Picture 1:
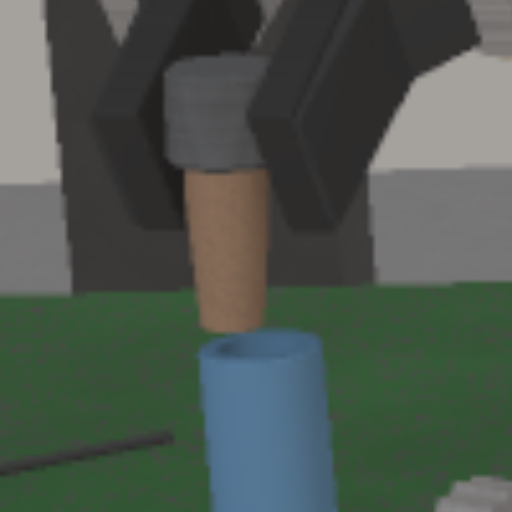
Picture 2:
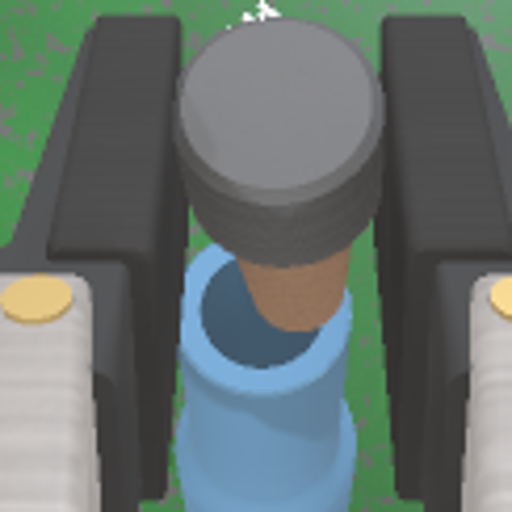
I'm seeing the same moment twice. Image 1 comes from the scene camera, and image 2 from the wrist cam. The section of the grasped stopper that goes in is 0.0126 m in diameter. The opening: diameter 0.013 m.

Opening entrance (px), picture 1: [259, 345]
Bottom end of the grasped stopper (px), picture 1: [232, 324]
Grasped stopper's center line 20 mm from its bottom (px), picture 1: [227, 195]
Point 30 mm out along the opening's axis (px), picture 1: [242, 151]
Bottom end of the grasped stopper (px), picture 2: [298, 288]
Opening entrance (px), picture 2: [262, 309]
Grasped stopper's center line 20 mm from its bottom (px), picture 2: [288, 205]
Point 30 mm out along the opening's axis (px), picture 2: [258, 182]
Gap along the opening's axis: 3 mm
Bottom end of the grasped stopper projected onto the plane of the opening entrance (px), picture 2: [298, 301]
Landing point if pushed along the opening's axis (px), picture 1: [234, 346]
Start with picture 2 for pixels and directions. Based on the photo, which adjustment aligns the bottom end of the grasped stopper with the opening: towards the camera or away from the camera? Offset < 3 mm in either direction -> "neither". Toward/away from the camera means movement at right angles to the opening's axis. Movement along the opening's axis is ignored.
neither
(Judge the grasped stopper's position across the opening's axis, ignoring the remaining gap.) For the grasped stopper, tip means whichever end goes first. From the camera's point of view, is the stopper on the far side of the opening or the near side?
The far side
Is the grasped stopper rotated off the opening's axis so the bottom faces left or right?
Right
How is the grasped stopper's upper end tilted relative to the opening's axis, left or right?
Left
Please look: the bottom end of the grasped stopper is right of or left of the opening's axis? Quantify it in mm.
4 mm right
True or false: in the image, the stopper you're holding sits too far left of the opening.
False
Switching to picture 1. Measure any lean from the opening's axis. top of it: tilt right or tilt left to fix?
left
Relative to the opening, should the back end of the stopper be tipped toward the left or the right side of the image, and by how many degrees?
Toward the left side, 3 degrees
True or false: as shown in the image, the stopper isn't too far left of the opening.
False
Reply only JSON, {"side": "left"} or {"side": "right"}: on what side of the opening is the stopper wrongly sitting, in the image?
{"side": "left"}
